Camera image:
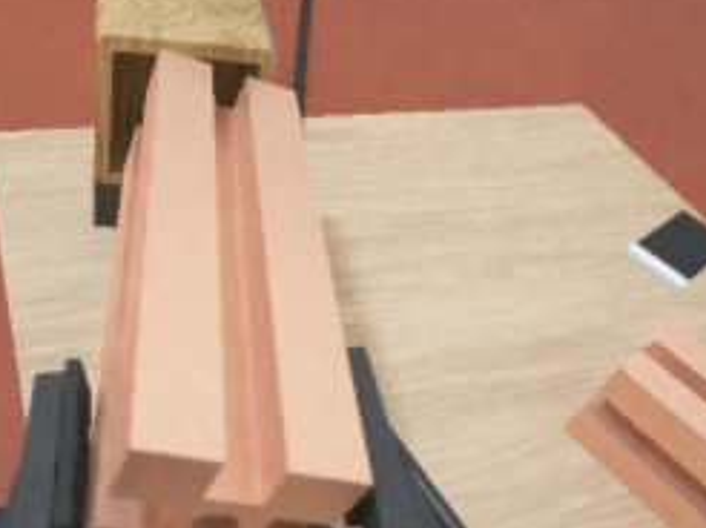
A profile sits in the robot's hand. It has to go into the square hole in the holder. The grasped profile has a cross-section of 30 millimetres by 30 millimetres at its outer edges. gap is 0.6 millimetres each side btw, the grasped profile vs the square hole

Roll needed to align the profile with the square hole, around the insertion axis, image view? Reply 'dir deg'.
ccw 11
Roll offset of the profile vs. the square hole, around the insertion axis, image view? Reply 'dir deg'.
cw 11
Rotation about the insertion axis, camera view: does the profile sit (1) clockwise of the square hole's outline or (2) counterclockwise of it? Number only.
1
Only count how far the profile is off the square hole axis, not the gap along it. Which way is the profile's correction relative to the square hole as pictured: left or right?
Left
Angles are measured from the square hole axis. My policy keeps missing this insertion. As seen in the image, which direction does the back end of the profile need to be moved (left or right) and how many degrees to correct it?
Right, 4 degrees
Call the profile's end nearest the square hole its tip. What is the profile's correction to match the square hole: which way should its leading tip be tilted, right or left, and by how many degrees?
Left, 4 degrees
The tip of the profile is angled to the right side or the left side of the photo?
It is angled to the right side.
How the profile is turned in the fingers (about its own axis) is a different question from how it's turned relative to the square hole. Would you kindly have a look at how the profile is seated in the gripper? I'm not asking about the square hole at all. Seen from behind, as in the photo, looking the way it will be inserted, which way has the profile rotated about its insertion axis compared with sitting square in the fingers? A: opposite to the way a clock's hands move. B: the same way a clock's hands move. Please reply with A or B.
B
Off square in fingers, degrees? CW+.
+21°
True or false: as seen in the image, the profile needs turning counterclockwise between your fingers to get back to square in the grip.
True
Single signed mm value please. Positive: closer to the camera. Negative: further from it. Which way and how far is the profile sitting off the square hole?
-1.3
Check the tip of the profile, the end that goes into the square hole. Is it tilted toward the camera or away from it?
Away from it
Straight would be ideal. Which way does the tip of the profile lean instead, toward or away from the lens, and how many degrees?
Away from the lens, 4°
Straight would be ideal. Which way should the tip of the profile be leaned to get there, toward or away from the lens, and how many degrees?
Toward the lens, 4°
